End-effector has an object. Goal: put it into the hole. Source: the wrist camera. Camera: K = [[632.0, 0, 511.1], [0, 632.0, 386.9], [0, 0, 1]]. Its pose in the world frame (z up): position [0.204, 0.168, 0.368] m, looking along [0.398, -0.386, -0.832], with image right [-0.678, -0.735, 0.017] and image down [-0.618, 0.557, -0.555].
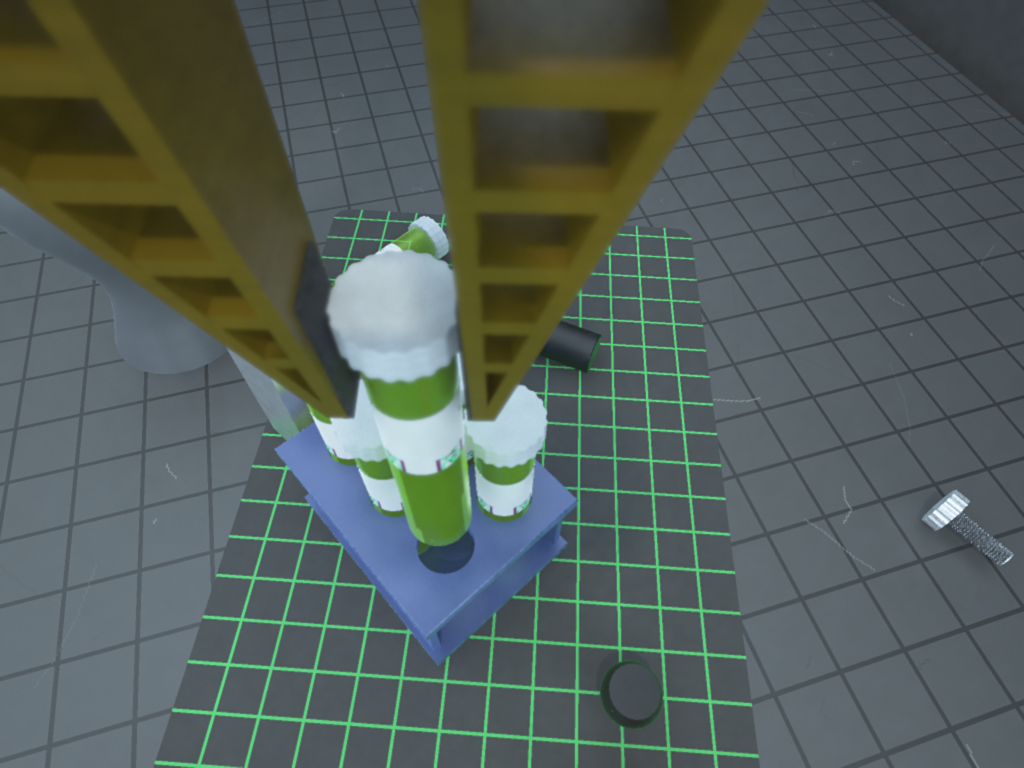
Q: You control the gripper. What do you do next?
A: Move the object 1.1 mm away from the camera. Then push it straight in.

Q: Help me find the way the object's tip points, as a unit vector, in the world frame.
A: [0.00, 0.00, -1.00]

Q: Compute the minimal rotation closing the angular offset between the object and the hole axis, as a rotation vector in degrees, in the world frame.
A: [0, 0, 0]

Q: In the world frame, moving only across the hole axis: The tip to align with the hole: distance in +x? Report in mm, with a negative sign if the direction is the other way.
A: 1.0

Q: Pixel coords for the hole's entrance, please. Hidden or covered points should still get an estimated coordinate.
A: (445, 544)

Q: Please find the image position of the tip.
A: (440, 516)

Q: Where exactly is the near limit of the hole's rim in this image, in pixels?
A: (451, 572)

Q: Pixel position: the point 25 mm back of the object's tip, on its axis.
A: (433, 482)

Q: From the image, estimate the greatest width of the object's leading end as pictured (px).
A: 58 px

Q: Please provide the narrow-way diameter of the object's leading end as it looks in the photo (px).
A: 53 px

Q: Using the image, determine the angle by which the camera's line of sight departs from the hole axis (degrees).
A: 20°

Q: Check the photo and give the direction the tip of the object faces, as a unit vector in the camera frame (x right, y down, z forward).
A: [-0.02, 0.55, 0.83]

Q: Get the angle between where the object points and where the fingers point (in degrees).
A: 7°

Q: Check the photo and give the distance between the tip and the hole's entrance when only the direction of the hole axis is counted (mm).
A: 28.9 mm

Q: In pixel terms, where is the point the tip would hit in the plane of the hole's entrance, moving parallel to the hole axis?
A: (446, 547)

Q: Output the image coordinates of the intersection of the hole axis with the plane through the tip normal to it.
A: (439, 513)
